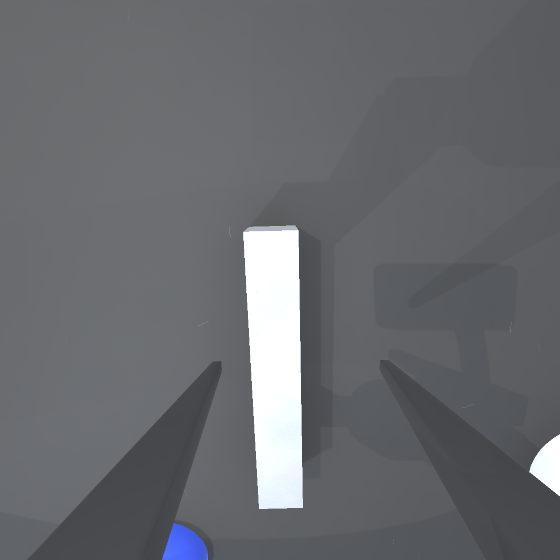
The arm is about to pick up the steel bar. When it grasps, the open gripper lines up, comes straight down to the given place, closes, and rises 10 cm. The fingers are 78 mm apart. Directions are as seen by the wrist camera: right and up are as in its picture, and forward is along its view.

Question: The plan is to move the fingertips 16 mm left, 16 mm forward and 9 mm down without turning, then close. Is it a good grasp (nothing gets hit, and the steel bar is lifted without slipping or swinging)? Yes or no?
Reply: Yes

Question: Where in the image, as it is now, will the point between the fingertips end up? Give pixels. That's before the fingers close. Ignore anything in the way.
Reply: [270, 374]
